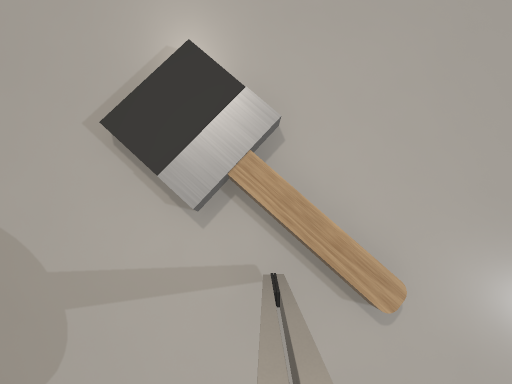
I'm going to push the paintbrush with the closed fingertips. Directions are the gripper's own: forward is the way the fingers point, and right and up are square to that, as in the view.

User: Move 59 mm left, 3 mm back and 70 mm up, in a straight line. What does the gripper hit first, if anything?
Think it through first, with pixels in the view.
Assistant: Path of the gripper's tip: [273, 280] to [134, 144]
Height above the table: 8 mm to 38 mm
Nothing is in the way.
Answer: Nothing

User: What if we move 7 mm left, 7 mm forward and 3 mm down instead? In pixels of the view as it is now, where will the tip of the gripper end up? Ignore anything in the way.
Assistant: [258, 279]
